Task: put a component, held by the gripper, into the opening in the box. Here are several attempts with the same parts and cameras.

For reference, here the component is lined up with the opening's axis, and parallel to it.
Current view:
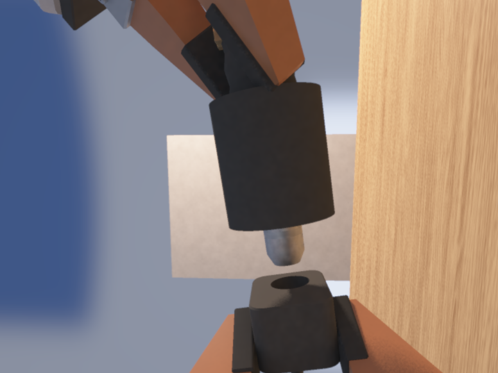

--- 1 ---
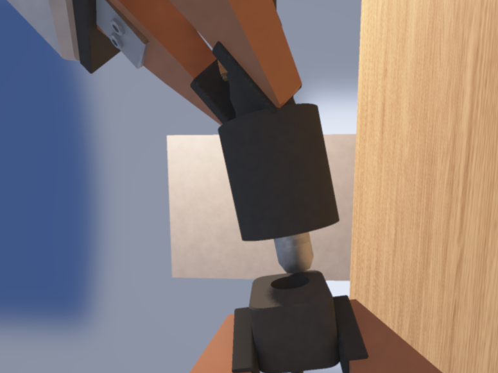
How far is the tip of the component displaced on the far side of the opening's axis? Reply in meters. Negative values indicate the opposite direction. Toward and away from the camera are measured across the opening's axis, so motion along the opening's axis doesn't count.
0.0056

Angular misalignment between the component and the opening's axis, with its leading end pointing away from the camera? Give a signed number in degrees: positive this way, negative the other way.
-4
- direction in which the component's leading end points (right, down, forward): [0.21, 0.97, 0.10]

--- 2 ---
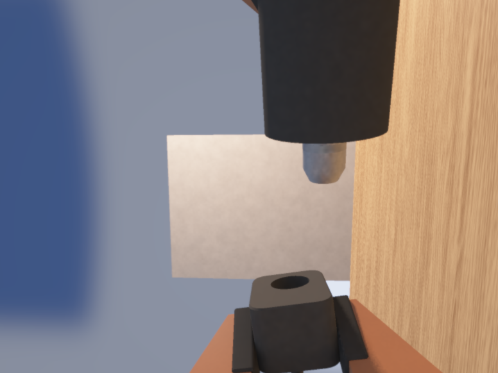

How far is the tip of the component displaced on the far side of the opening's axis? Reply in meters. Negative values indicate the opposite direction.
-0.0031

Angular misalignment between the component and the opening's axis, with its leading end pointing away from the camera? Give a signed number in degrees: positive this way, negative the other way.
15
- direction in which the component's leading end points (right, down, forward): [0.07, 0.90, 0.43]

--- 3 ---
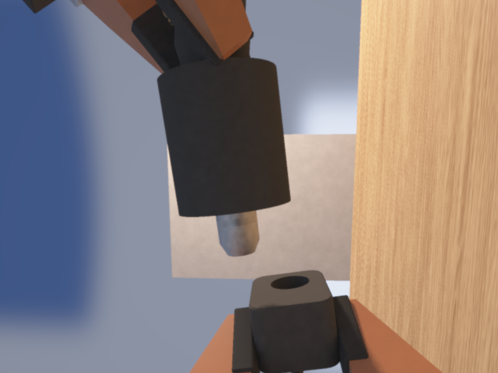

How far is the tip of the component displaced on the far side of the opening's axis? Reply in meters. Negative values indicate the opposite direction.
-0.0045

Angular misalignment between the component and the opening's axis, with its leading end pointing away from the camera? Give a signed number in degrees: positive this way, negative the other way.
0
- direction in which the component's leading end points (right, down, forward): [0.13, 0.98, 0.17]

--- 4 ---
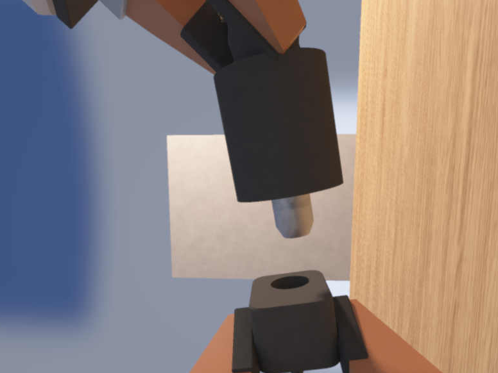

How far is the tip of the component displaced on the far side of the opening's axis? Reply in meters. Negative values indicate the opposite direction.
0.0013

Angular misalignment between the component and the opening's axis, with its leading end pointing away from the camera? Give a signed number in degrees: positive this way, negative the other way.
1
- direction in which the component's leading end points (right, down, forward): [0.18, 0.97, 0.18]

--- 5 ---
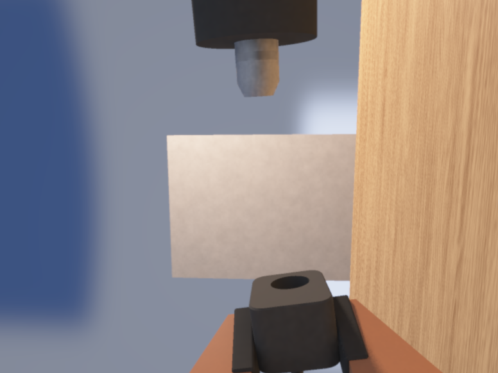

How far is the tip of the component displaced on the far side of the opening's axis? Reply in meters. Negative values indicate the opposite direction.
-0.0019

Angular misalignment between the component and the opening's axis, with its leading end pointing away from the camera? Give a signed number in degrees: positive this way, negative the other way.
11
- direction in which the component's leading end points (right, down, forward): [0.06, 0.93, 0.36]
